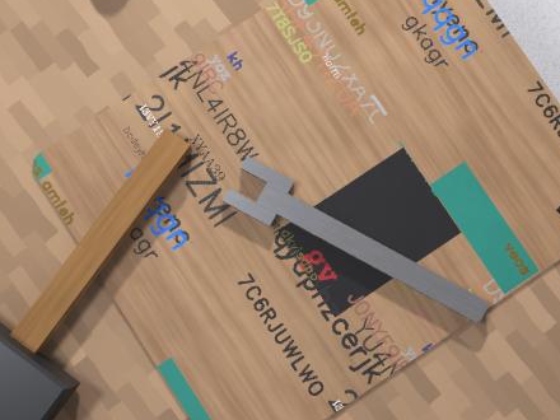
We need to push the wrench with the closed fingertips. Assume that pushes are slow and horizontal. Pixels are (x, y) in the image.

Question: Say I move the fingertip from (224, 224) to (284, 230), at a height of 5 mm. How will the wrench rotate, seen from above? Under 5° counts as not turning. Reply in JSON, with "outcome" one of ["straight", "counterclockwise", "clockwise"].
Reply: {"outcome": "straight"}
